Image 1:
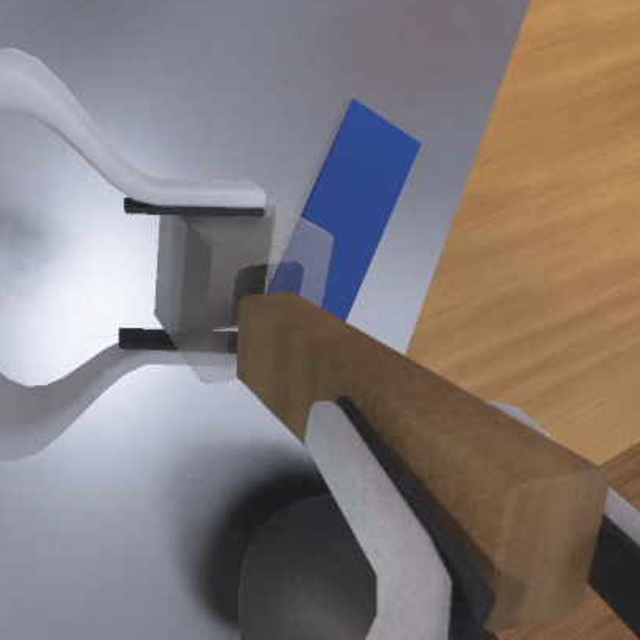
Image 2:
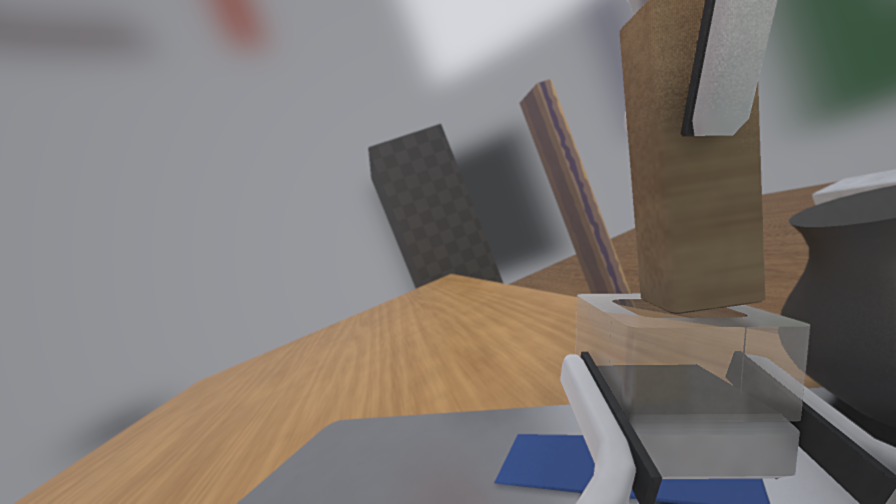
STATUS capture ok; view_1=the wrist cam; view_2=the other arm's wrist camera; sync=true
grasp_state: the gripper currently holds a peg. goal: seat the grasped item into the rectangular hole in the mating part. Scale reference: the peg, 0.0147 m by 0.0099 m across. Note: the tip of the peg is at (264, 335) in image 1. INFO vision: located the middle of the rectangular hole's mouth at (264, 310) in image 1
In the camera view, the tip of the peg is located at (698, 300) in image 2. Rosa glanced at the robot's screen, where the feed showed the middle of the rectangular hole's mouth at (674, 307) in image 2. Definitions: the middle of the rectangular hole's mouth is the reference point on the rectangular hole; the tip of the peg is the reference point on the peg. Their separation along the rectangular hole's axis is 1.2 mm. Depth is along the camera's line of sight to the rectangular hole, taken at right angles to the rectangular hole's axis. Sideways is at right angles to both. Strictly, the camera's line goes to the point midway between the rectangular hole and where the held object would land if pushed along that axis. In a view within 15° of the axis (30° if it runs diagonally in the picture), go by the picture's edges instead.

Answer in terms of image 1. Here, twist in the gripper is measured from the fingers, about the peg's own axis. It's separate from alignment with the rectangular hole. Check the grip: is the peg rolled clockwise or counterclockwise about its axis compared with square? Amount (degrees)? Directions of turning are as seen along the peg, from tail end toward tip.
counterclockwise, 2°
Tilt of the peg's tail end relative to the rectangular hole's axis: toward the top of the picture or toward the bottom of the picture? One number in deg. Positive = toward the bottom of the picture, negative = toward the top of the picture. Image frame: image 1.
-5
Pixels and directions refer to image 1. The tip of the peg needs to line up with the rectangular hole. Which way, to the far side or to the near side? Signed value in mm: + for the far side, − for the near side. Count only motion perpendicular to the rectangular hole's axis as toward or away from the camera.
-2.6
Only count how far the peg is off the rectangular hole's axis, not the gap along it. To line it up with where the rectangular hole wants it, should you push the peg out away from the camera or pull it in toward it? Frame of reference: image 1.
Pull in
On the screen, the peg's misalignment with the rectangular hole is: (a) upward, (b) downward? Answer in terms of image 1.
(b) downward
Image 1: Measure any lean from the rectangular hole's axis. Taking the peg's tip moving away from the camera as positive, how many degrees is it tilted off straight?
7°
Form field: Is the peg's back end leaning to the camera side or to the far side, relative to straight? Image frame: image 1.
The back end leans 7° to the camera side.
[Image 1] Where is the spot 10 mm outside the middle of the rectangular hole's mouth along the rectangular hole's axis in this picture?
(301, 343)
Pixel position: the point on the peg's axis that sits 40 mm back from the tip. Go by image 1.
(488, 507)
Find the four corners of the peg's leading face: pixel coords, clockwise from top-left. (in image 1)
(238, 295), (295, 289), (289, 373), (234, 380)
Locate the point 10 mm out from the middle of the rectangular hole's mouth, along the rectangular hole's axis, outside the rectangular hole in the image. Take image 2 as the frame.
(677, 247)
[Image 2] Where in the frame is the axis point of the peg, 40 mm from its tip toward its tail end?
(683, 46)
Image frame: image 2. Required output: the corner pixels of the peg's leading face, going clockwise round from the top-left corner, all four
(637, 298), (719, 287), (770, 302), (673, 315)
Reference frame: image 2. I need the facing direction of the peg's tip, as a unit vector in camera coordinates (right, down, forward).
[0.15, 0.98, 0.12]
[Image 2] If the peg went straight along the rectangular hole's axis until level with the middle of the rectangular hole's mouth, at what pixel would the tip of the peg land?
(697, 307)
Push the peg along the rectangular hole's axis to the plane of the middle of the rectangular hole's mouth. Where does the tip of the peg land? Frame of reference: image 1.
(261, 331)
